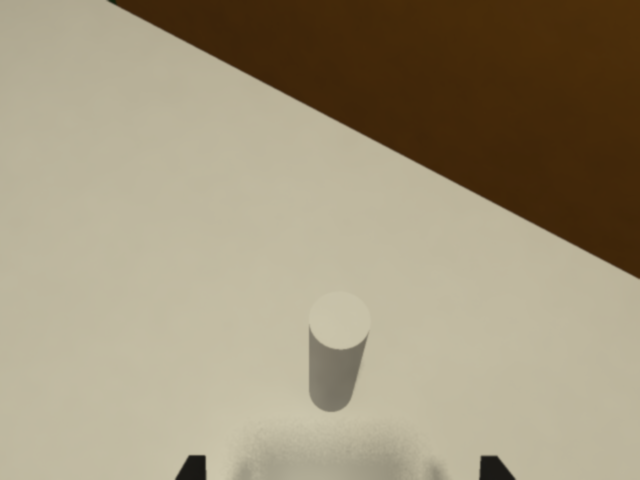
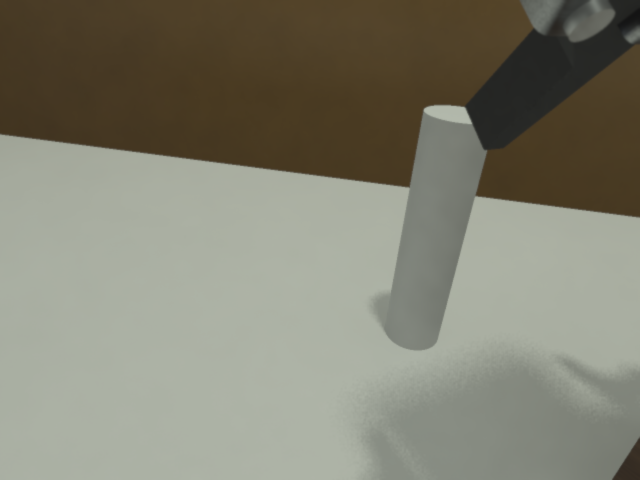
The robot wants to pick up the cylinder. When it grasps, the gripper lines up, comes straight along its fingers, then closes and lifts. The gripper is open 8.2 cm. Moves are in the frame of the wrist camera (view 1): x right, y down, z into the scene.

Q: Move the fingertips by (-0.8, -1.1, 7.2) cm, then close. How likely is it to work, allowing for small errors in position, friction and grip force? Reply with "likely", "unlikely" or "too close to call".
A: too close to call
